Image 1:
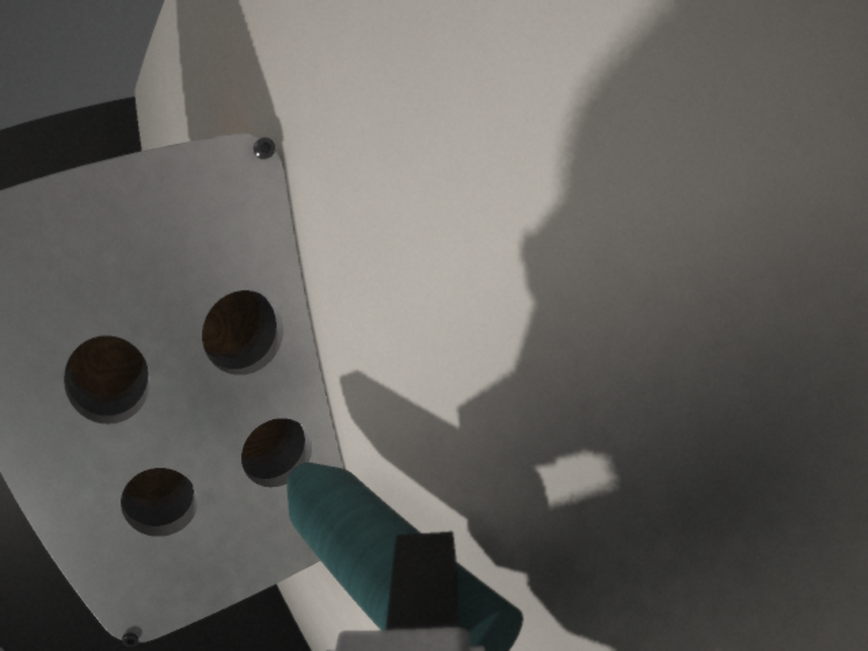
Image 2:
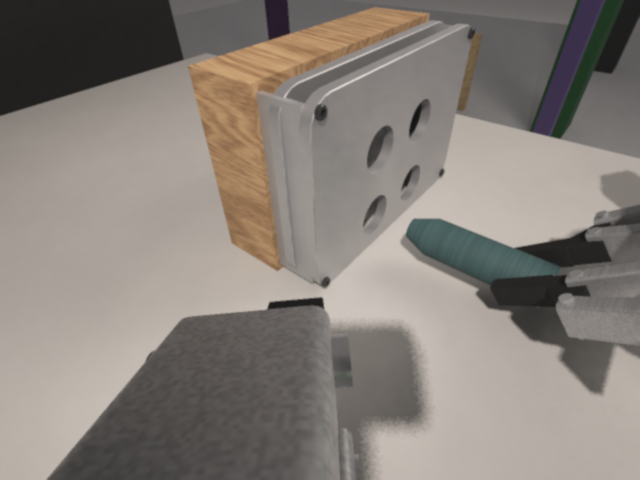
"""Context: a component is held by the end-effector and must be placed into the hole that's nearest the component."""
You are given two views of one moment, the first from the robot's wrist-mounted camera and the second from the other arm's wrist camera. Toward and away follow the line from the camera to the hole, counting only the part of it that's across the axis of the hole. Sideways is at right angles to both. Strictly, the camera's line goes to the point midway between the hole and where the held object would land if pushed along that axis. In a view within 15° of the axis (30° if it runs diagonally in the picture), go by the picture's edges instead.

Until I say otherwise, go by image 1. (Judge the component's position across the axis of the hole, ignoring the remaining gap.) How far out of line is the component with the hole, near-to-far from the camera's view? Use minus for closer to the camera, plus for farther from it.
-2 mm
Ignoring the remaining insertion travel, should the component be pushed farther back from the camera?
Yes.
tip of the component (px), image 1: x=305, y=480
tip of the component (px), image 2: x=411, y=227
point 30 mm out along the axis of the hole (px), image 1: x=319, y=501
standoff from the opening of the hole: 22 mm
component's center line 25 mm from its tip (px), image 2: x=454, y=246
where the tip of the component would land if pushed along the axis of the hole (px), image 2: x=377, y=213
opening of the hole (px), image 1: x=277, y=453
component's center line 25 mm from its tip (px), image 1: x=349, y=528
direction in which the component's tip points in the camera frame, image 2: [-0.77, -0.40, 0.49]
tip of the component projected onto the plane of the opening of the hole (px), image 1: x=276, y=447
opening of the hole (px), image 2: x=375, y=215
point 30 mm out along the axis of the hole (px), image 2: x=422, y=235
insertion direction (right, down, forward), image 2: [-0.77, -0.40, 0.49]
